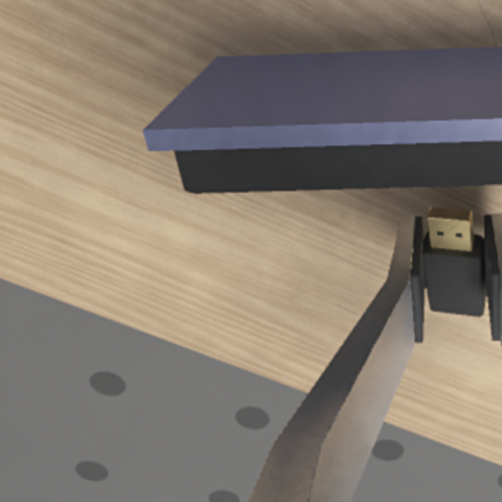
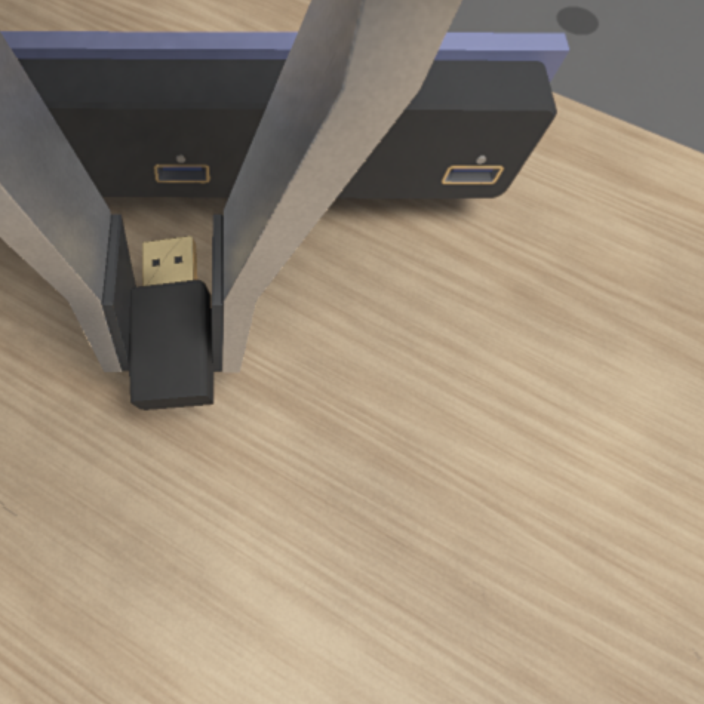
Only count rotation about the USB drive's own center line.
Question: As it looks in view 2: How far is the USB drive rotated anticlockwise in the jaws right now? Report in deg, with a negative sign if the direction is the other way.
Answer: 11
